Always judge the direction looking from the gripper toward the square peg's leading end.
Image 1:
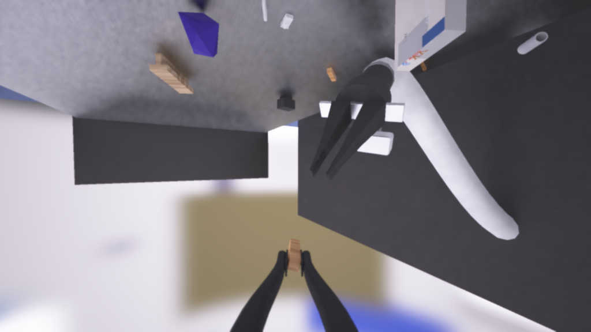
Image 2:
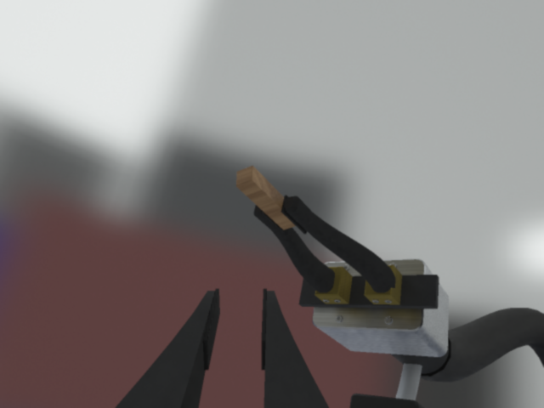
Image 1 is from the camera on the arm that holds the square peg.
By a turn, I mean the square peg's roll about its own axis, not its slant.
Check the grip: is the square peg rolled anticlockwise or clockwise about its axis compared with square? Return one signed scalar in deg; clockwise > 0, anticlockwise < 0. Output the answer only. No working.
14
